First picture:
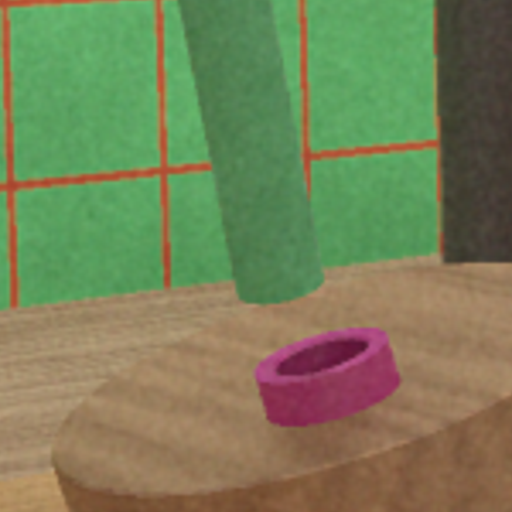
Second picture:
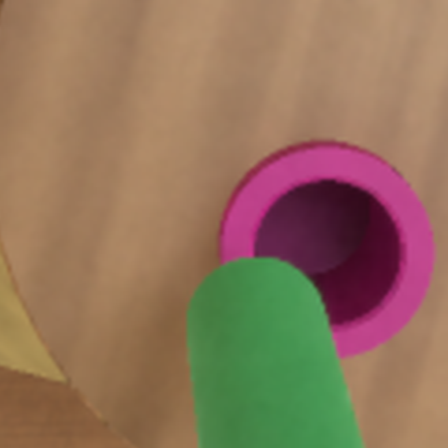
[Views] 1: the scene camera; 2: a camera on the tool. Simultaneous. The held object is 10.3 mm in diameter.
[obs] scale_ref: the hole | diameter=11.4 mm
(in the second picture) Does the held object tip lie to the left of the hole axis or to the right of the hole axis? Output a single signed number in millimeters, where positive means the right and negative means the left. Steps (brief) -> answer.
Tip at x=255, y=324, hole at x=327, y=253
Gap along the axis ≈ 11.3 mm
Pushed straight in, it lands at x=249, y=300
Its miss has a component of 78.2 px to the left
Scale that way ≈ 12.92 px/mm
Offset = 78.2 / 12.92 = 6.1 mm
=> -6.1
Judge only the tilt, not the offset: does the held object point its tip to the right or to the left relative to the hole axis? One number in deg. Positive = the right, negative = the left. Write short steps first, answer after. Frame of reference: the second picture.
Tip at x=255, y=324
20 mm back along its center line: x=272, y=410
If it were straight, that would be at x=269, y=374
The difference has a component of 3.5 px to the right
At about 15.09 px/mm, that's 3.5 / 15.09 = 0.2 mm
Its back end leans asin(0.2 / 20) = 1° that way, so its tip points to the left
=> -1
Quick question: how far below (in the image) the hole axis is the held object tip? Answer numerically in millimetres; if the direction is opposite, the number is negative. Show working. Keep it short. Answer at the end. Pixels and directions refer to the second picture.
Tip at x=255, y=324, hole at x=327, y=253
Gap along the axis ≈ 11.3 mm
Pushed straight in, it lands at x=249, y=300
Its miss has a component of 46.9 px toward the bottom of the picture
Scale that way ≈ 12.8 px/mm
Offset = 46.9 / 12.8 = 3.7 mm
=> 3.7
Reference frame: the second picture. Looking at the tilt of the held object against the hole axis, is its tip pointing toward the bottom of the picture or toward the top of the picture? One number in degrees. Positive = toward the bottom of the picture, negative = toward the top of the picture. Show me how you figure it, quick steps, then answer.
Tip at x=255, y=324
20 mm back along its center line: x=272, y=410
If it were straight, that would be at x=269, y=374
The difference has a component of 36.8 px toward the bottom of the picture
At about 14.9 px/mm, that's 36.8 / 14.9 = 2.5 mm
Its back end leans asin(2.5 / 20) = 7° that way, so its tip points toward the top of the picture
=> -7
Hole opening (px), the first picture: x=320, y=354
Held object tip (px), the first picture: x=280, y=286
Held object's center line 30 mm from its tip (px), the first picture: x=232, y=40
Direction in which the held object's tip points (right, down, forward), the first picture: [0.18, 0.94, 0.29]
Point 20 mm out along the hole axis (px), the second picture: x=347, y=293
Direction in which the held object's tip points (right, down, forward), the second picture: [0.00, -0.20, 0.98]
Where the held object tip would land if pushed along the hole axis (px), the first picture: x=307, y=376
